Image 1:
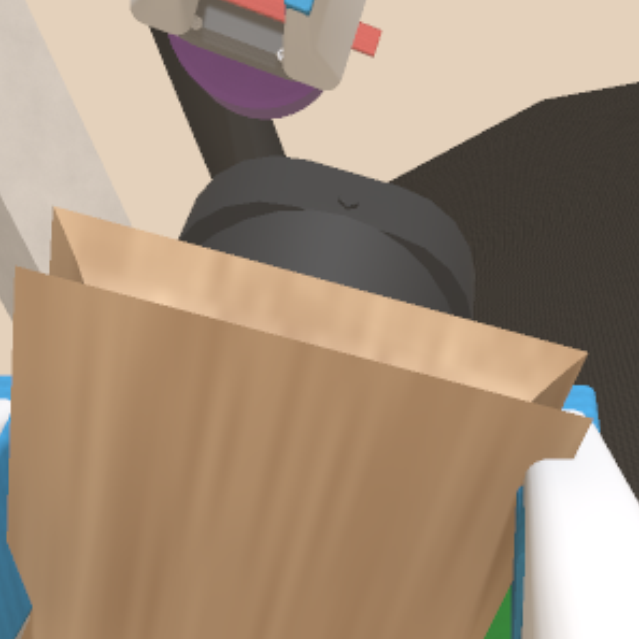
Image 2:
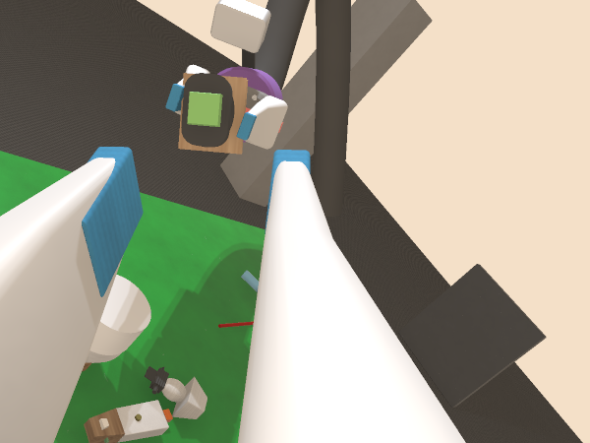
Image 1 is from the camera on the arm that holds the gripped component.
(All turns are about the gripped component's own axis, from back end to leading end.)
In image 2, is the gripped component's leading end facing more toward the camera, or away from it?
toward
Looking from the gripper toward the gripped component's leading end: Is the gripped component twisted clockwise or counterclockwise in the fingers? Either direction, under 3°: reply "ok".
clockwise
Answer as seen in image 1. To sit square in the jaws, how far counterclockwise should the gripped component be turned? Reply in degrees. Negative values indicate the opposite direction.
17
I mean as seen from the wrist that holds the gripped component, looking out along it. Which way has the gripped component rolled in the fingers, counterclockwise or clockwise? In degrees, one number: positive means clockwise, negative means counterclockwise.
17
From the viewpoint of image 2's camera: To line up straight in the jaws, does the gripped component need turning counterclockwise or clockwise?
clockwise
